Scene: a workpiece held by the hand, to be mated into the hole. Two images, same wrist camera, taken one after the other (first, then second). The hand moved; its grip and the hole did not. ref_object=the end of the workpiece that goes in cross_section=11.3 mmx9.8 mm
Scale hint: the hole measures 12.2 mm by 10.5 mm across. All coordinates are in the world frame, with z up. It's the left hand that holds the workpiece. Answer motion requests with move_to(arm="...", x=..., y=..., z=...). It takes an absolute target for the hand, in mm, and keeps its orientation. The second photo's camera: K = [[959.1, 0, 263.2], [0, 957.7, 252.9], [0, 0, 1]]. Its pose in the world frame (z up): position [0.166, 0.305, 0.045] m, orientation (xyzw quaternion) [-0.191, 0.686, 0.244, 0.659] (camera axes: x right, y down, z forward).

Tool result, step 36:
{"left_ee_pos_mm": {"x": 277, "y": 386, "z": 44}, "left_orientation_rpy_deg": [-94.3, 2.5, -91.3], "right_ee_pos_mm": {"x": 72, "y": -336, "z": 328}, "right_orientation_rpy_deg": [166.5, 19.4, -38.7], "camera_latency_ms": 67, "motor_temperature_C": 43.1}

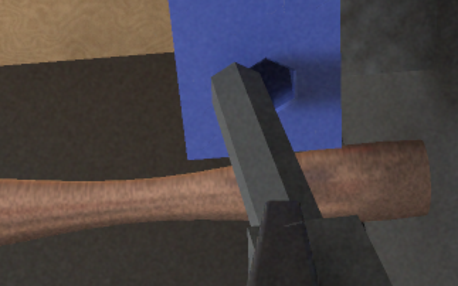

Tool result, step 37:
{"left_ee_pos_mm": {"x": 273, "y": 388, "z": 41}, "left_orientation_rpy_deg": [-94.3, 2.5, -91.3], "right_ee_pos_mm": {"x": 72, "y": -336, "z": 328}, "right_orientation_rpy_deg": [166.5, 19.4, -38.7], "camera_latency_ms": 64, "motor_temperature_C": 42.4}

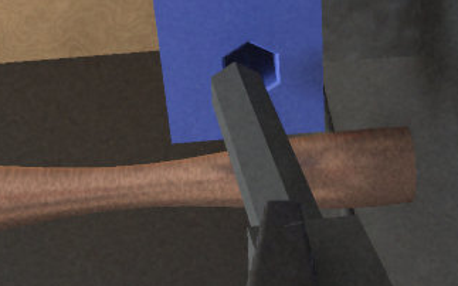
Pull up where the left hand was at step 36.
{"x": 277, "y": 386, "z": 44}
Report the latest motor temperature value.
42.4 C
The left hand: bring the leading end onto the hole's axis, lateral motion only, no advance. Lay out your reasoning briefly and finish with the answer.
Now at {"x": 273, "y": 388, "z": 41}
Move by {"x": 0, "y": 0, "z": -4}
x: 273 + 0 = 273
y: 388 + 0 = 388
z: 41 - 4 = 37
So: move_to(arm="left", x=273, y=388, z=37)
